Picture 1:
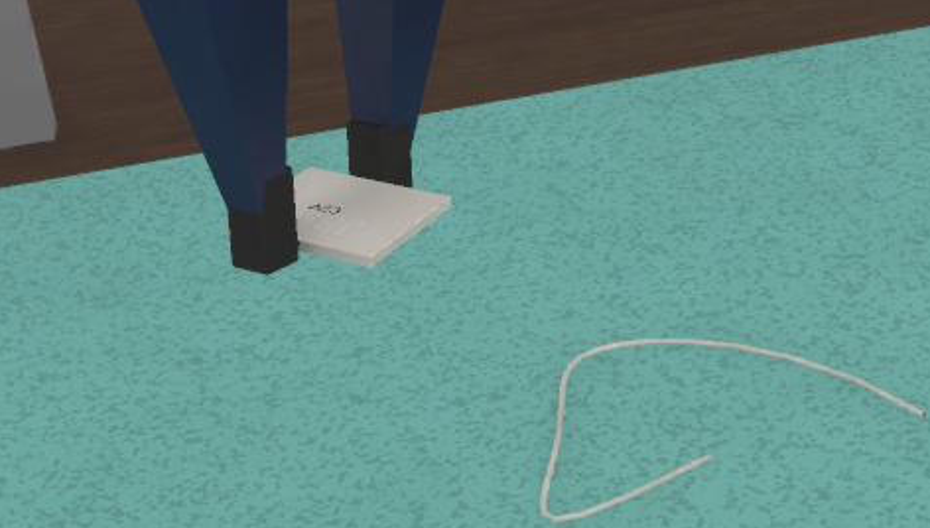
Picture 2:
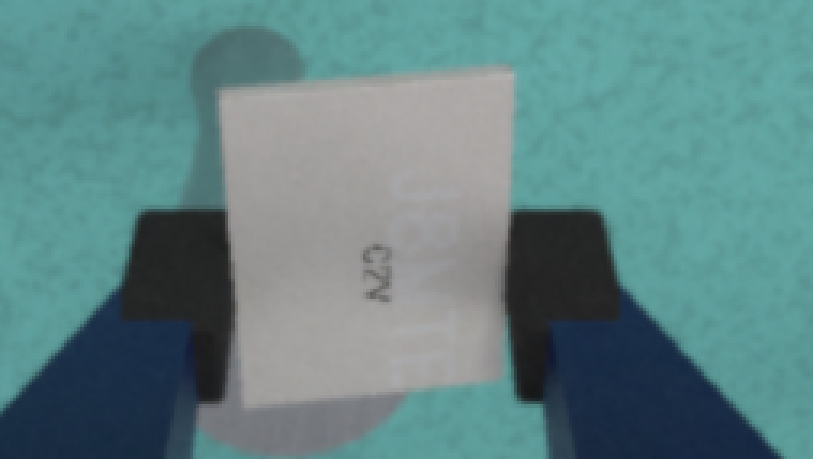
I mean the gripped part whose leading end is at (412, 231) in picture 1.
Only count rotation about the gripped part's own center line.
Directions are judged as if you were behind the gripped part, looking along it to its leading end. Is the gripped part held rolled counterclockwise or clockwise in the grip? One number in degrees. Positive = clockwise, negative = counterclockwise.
8.6

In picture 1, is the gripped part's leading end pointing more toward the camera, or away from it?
Toward

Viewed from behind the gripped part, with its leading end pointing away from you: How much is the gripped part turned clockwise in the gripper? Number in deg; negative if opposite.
8.6
